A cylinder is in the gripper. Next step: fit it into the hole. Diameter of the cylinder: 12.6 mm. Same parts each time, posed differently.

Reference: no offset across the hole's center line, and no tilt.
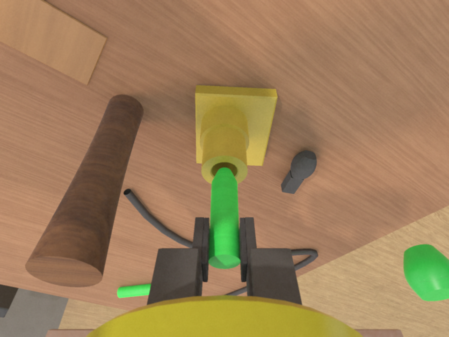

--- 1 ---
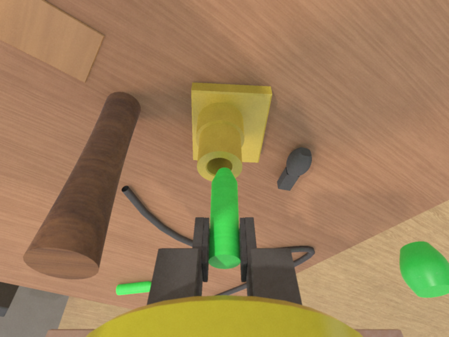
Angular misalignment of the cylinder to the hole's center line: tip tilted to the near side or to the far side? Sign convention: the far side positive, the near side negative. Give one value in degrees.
0
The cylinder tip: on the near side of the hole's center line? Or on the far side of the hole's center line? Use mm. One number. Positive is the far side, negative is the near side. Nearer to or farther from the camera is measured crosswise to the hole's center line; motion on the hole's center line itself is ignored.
-0.4
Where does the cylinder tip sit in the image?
[224, 172]
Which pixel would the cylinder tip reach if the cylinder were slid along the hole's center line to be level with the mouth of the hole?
[224, 167]

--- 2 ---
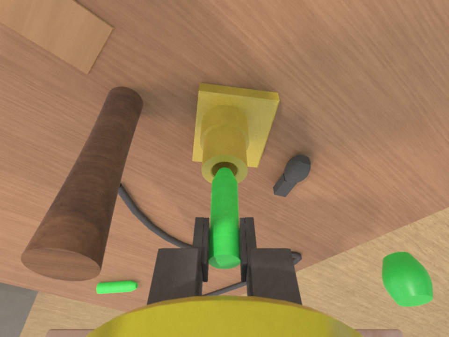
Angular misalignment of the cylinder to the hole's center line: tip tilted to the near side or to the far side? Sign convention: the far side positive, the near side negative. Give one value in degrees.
0
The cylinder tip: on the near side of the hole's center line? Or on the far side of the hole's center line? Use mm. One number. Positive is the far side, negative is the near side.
-0.1
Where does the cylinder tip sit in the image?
[224, 172]
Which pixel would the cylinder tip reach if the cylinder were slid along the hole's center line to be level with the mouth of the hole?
[224, 171]
